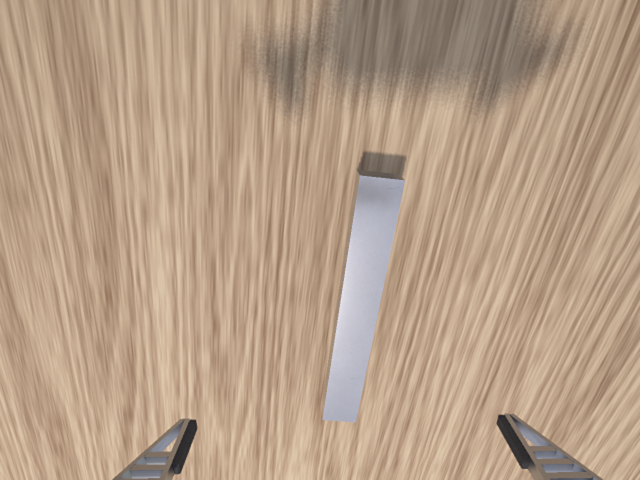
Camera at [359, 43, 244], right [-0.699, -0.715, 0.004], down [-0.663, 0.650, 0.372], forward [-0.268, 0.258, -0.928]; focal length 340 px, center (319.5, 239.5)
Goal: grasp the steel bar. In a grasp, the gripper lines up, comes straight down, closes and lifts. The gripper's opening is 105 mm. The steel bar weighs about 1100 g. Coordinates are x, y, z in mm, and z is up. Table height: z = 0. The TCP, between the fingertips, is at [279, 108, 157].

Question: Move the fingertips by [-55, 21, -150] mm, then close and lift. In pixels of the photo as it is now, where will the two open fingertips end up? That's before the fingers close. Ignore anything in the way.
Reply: [294, 311] and [423, 309]

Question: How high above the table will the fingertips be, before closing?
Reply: 8 mm

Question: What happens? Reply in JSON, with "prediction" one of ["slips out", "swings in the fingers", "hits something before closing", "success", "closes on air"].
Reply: {"prediction": "success"}
